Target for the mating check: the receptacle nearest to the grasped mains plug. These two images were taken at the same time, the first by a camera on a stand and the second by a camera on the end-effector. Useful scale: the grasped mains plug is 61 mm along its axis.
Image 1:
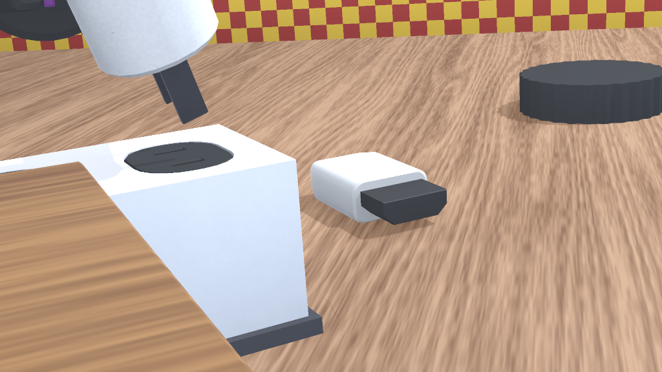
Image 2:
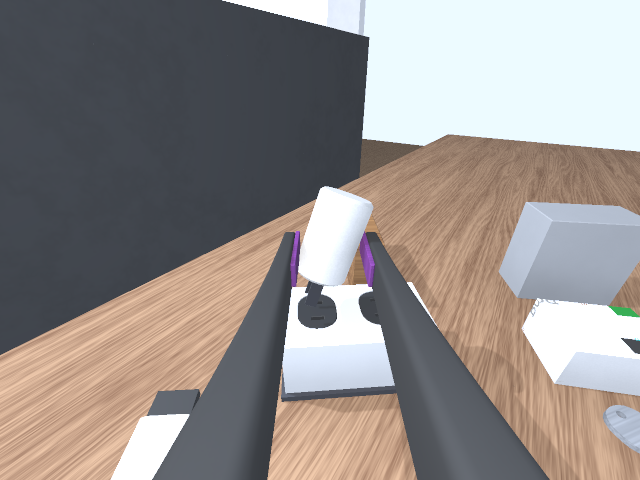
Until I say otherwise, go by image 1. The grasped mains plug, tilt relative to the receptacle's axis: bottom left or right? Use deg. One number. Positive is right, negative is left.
+15
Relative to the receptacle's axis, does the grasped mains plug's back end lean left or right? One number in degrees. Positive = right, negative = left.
-15
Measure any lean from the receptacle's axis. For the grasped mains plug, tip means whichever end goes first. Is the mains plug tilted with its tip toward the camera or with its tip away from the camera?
It's tilted 16° with its tip away from the camera.
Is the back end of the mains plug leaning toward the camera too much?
Yes
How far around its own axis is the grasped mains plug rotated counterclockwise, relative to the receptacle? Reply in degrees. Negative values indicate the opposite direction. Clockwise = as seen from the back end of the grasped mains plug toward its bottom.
-4
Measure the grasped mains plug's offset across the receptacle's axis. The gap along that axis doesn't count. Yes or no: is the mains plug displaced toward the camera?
No
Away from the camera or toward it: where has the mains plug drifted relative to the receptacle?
Away from it
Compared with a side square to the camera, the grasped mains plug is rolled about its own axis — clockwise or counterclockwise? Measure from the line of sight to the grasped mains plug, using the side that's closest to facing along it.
counterclockwise
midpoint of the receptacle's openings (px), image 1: (177, 156)
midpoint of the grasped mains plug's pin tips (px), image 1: (186, 107)
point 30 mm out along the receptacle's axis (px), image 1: (162, 23)
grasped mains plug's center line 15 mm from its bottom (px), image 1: (162, 50)
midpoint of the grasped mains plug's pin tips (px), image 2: (310, 299)
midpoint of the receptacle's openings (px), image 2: (317, 309)
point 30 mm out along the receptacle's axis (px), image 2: (316, 267)
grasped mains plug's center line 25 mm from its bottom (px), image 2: (324, 259)
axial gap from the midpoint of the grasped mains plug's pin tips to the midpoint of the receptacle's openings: 10.3 mm
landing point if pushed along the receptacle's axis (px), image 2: (310, 313)
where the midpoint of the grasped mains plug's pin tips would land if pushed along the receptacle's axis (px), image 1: (191, 151)
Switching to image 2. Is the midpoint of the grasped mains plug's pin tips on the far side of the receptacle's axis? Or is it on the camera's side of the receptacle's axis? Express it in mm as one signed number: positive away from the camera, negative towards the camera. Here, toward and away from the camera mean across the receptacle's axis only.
-2.7
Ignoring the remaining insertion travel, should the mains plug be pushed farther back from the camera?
Yes.
